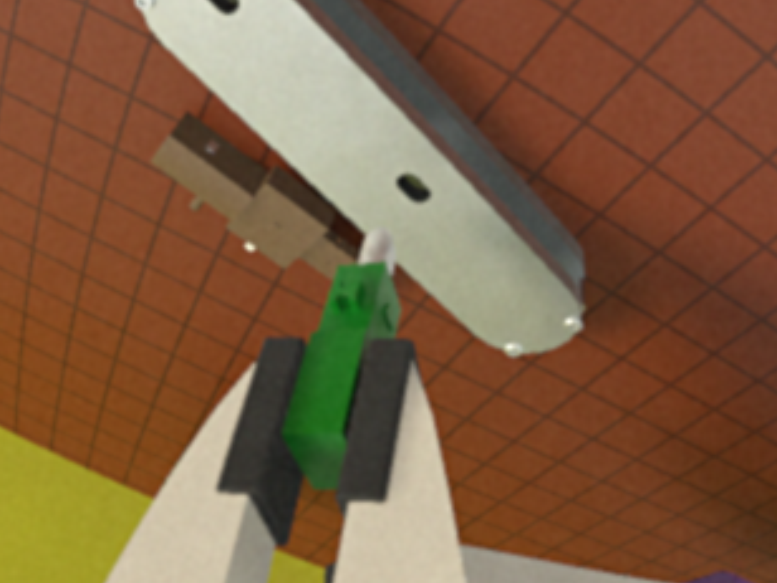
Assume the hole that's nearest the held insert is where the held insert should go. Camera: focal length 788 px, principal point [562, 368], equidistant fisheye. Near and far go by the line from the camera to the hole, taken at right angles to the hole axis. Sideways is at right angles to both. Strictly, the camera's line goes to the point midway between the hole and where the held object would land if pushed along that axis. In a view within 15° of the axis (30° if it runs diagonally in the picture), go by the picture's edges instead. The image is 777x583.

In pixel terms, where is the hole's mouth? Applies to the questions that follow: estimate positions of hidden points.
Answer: [413, 188]
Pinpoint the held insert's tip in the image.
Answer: [383, 238]
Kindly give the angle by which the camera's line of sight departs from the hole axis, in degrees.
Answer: 40 degrees
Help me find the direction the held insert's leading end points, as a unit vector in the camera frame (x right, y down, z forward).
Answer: [0.01, -0.75, 0.66]
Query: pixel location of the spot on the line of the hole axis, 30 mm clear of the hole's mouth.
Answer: [383, 282]
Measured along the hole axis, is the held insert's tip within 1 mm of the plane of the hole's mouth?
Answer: No
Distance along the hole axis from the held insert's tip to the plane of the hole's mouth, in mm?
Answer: 19.5 mm
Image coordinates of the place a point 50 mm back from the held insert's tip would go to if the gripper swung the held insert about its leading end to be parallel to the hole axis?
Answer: [318, 444]
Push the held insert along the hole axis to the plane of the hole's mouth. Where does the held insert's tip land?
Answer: [403, 181]
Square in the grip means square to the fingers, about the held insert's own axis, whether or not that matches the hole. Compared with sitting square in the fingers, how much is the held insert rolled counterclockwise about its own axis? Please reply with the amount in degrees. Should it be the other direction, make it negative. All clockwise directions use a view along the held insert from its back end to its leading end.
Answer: 6
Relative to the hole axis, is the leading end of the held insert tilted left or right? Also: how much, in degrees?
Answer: Left, 2 degrees
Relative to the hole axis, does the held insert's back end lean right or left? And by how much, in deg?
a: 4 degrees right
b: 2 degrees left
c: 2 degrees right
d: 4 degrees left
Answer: c
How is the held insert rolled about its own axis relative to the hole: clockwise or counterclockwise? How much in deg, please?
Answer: Clockwise, 30 degrees
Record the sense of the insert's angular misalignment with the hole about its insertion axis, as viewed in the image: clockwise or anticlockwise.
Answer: clockwise
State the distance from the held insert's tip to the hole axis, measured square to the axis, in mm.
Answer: 2.9 mm
